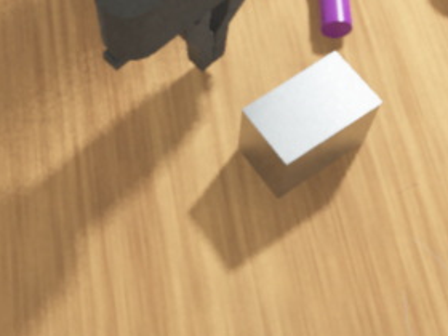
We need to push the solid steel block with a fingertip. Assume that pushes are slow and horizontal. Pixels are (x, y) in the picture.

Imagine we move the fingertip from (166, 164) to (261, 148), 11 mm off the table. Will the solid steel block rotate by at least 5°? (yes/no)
no
